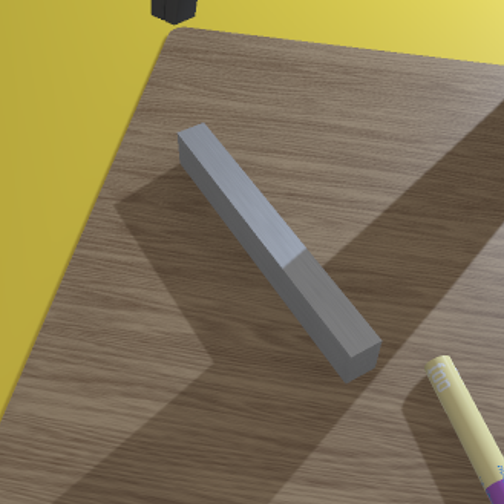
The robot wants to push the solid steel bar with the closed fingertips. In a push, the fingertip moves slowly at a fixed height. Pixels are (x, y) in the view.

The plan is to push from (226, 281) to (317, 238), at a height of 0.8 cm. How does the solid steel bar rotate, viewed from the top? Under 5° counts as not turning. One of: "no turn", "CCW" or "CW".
CCW
